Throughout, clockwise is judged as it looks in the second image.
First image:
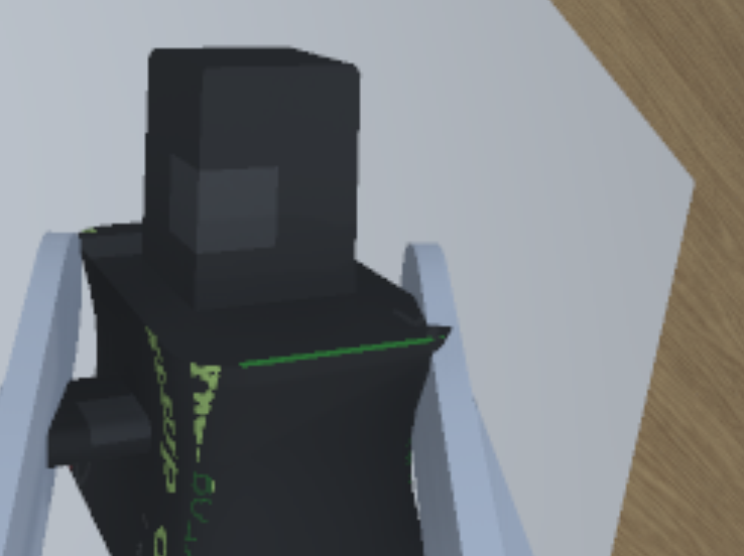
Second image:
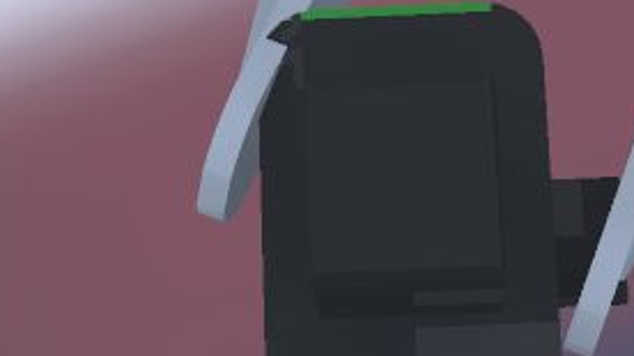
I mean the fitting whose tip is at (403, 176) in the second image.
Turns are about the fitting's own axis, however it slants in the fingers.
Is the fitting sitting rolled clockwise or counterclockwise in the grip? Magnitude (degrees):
23 degrees counterclockwise
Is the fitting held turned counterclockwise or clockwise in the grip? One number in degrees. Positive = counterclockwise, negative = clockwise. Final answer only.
23
